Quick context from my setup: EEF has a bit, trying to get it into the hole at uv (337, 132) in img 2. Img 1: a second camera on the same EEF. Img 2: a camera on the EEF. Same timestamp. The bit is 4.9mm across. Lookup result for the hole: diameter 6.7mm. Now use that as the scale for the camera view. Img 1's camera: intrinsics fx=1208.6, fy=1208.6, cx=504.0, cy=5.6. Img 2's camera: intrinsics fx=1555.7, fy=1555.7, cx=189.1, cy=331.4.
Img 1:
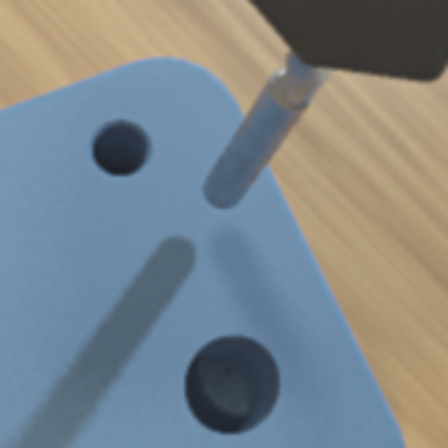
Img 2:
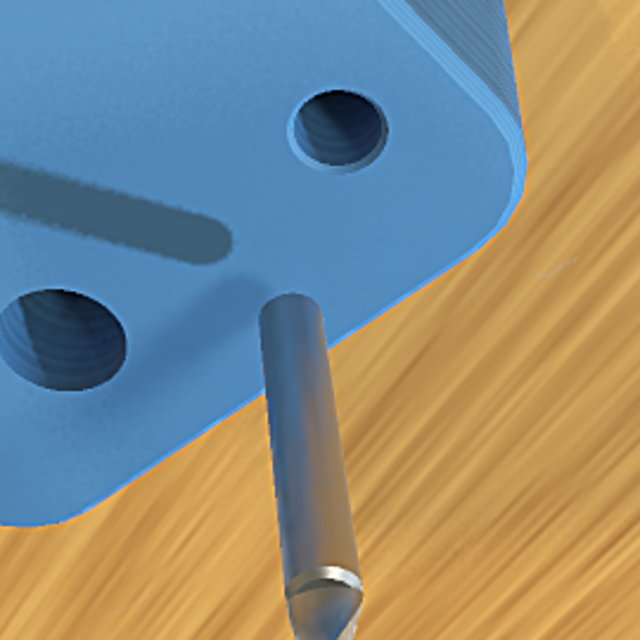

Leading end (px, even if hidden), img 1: (222, 191)
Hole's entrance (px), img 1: (120, 149)
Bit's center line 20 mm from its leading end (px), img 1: (269, 121)
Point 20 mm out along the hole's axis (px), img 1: (148, 94)
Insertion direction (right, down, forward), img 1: [-0.41, 0.40, 0.82]
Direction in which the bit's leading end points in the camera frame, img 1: [-0.43, 0.49, 0.76]
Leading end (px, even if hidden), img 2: (290, 314)
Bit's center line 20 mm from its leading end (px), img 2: (312, 501)
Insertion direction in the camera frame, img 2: [0.09, -0.63, 0.77]
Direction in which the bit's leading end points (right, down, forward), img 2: [-0.03, -0.63, 0.77]
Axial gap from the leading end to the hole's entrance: 6.5 mm
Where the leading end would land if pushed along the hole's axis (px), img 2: (292, 263)
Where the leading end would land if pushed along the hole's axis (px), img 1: (210, 205)
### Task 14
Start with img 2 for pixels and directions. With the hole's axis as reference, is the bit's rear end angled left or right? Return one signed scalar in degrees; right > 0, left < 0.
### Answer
6.4
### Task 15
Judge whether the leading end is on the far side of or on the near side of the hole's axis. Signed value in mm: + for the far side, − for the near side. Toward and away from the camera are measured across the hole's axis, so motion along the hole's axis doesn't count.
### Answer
12.5
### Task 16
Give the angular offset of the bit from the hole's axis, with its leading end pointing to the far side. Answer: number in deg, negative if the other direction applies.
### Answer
0.1
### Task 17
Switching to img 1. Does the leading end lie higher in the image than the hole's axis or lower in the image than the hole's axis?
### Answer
Lower
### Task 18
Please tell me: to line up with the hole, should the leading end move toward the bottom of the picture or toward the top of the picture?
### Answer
Up
